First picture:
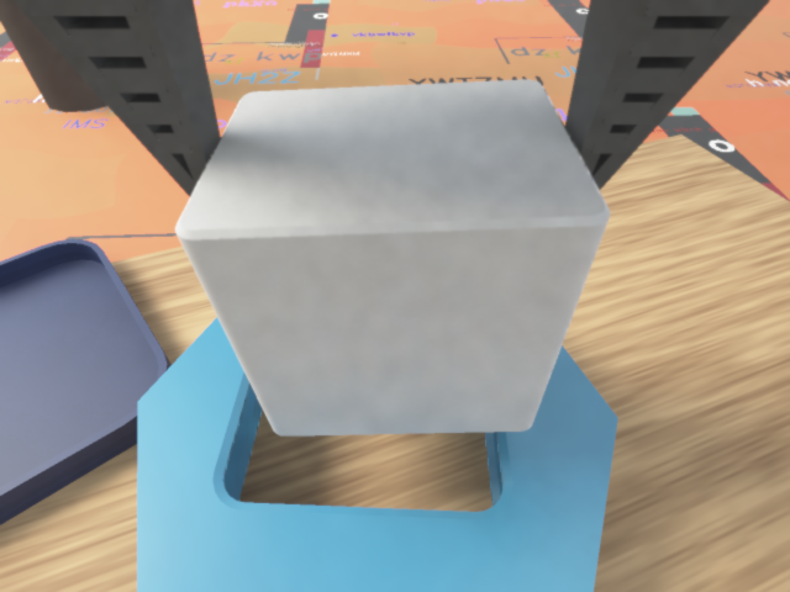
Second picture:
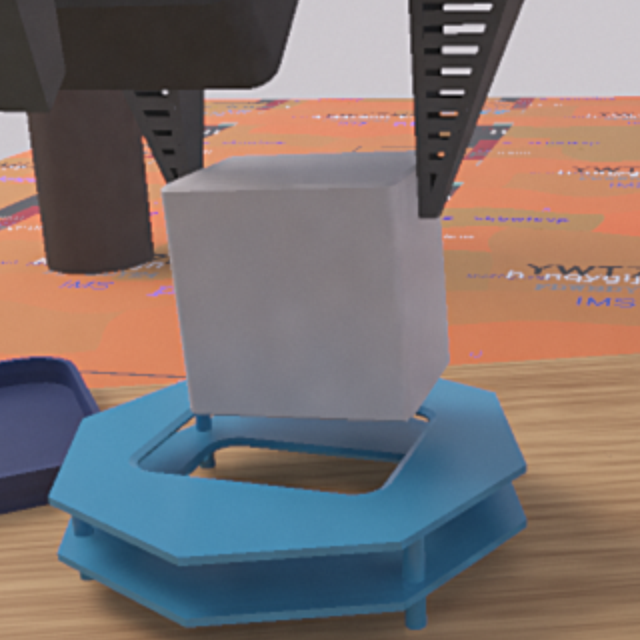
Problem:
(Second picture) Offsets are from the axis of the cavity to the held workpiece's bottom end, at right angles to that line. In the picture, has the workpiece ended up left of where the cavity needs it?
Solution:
No
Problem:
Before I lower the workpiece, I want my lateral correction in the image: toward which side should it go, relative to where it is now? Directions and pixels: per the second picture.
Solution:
The left.
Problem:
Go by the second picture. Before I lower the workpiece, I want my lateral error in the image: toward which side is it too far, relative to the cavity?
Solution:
The right.
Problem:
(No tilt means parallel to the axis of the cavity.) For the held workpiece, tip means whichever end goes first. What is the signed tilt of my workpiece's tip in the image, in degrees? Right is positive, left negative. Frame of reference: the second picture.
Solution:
2°
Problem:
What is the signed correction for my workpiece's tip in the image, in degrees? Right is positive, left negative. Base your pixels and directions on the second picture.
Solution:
-2°
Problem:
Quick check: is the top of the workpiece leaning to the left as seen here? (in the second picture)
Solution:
Yes.
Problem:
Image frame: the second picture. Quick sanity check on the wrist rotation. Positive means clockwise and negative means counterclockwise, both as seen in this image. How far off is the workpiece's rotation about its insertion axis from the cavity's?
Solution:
-2°
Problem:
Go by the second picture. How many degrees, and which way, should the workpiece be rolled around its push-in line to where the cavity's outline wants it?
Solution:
2° clockwise.
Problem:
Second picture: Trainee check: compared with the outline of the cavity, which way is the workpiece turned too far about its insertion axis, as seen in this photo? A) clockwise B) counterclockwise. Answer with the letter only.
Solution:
B
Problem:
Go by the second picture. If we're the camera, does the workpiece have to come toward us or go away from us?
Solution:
toward us
